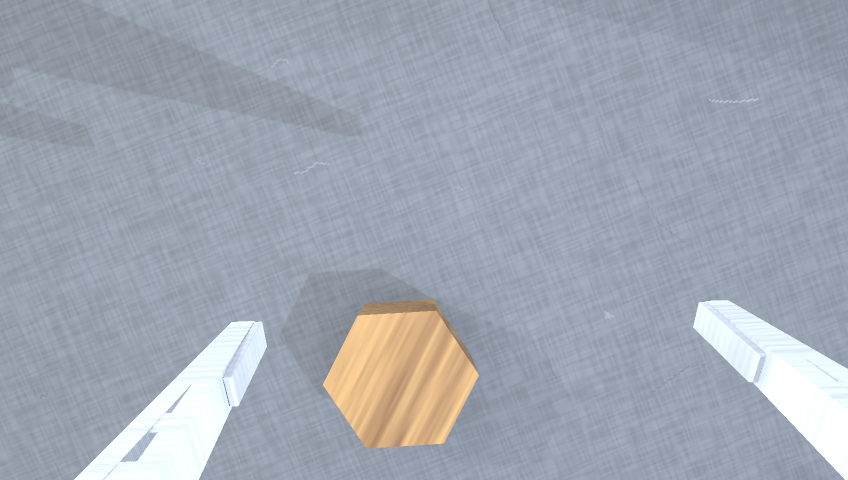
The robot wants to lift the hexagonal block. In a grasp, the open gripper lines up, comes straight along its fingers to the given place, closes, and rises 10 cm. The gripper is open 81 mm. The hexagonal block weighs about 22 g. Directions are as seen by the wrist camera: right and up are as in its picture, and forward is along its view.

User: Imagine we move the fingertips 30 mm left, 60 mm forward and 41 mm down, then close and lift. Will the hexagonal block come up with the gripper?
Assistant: No

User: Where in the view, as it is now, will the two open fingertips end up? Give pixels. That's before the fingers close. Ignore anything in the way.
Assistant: [237, 423] and [490, 411]

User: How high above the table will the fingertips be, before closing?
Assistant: 26 mm
